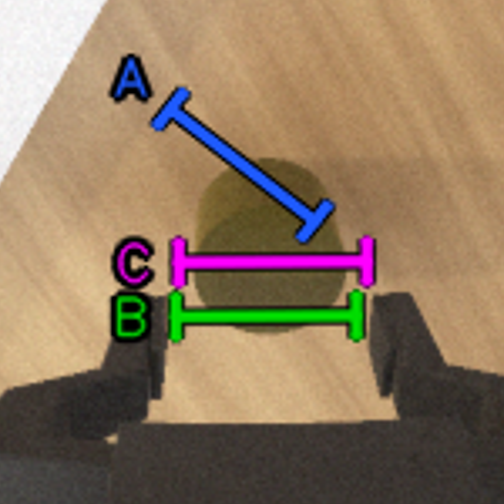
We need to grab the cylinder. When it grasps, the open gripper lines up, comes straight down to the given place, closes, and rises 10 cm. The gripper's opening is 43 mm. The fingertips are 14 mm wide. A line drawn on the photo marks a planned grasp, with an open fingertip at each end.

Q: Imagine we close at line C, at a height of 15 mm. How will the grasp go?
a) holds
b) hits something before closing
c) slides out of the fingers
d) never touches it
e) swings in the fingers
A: a
